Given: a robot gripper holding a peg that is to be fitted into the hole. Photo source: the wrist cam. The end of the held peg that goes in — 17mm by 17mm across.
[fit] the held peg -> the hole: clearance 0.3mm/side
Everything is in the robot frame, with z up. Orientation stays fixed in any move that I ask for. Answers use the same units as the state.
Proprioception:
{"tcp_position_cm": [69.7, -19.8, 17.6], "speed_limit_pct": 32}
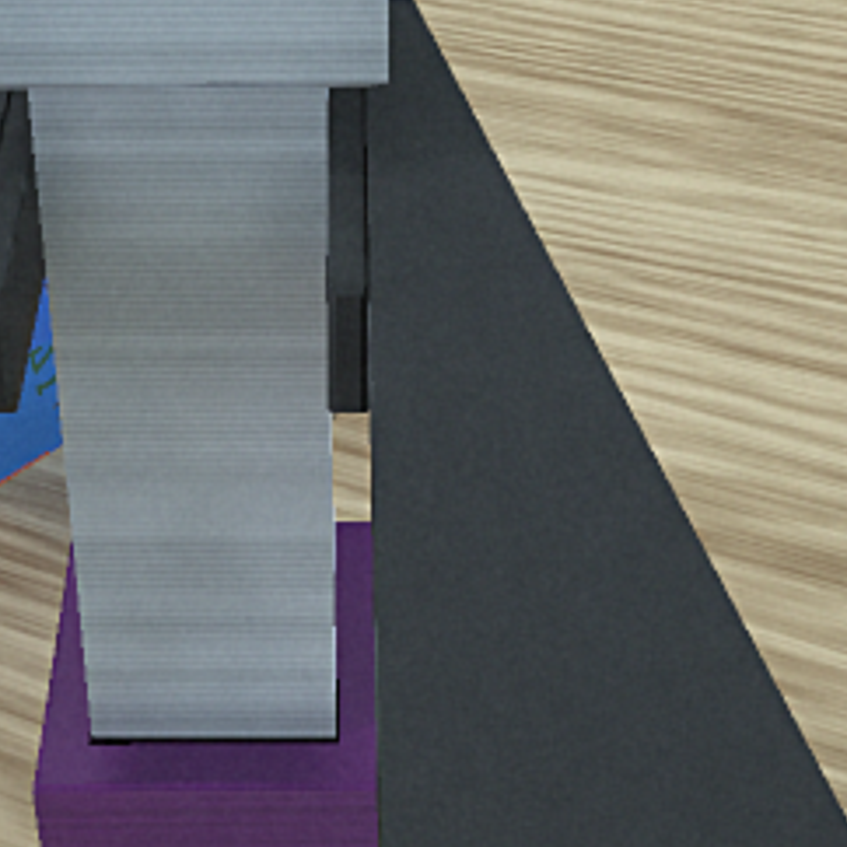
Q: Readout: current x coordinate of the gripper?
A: 69.7
